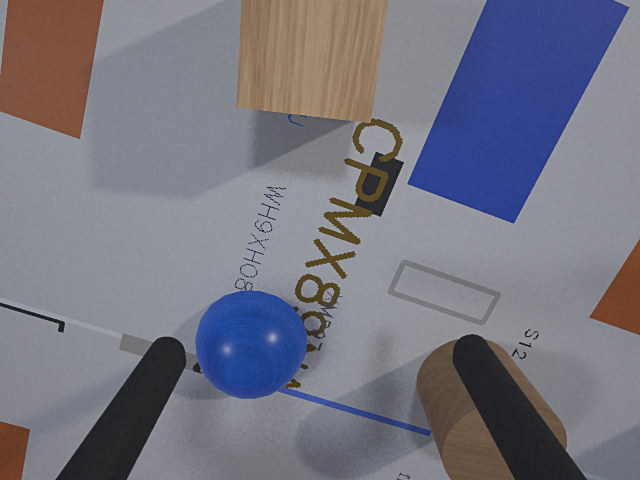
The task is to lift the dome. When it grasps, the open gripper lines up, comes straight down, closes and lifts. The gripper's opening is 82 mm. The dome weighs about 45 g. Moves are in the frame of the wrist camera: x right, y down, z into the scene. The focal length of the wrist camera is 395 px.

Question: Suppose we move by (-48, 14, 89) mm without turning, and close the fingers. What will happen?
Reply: It slips out of the fingers as they lift.

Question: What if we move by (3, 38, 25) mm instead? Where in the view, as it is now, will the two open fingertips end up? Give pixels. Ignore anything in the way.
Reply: (217, 435) and (436, 433)

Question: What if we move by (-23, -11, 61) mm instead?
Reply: (182, 291) and (359, 290)

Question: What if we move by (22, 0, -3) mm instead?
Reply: (256, 355) and (526, 353)

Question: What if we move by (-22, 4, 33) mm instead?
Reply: (160, 339) and (368, 338)

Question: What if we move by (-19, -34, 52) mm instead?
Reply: (182, 243) and (368, 242)

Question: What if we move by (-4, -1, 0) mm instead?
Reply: (172, 348) and (437, 346)

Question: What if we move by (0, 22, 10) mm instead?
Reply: (197, 409) and (441, 407)
